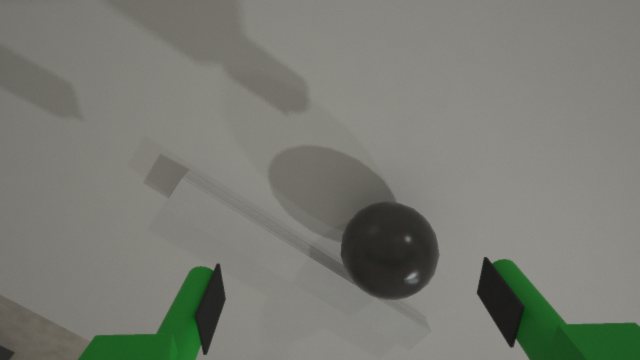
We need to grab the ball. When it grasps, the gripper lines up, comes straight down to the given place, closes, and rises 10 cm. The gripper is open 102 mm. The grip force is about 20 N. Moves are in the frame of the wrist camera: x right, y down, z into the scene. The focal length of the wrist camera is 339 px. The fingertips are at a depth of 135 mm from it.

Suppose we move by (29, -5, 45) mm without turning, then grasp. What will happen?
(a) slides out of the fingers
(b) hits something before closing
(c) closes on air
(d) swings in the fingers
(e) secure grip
e
